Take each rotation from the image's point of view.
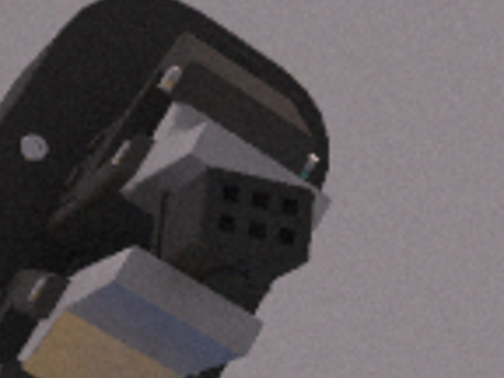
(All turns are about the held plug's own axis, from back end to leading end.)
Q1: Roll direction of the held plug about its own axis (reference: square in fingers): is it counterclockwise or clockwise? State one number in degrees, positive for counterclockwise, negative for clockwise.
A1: 21.1

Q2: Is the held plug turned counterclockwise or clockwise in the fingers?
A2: counterclockwise
